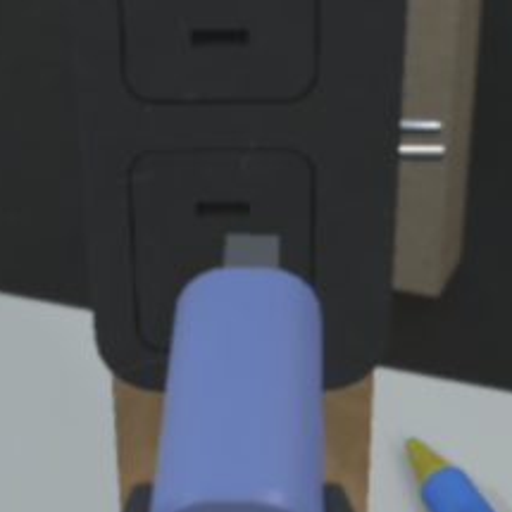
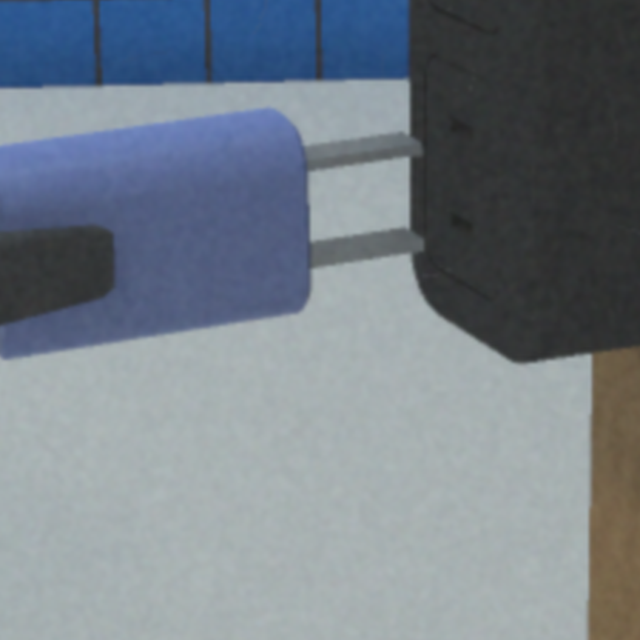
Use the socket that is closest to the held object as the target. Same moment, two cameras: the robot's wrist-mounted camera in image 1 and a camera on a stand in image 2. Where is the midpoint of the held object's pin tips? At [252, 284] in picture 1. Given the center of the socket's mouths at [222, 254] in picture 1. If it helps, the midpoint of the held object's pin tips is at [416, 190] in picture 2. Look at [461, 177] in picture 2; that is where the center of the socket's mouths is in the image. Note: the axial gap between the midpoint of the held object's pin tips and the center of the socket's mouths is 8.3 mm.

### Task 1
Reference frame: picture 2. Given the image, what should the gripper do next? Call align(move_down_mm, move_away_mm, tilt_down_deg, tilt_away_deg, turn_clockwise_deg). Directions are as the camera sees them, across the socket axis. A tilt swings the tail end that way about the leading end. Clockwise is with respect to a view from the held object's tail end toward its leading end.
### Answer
align(-0.9, 3.6, -1, -2, 0)
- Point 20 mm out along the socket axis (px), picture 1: [221, 335]
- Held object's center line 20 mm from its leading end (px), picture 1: [247, 375]
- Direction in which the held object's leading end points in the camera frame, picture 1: [0.04, -0.59, 0.80]
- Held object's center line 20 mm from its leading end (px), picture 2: [270, 212]
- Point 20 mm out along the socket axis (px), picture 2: [321, 196]
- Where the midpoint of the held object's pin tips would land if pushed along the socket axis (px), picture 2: [474, 183]
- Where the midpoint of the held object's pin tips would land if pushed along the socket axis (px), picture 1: [252, 253]
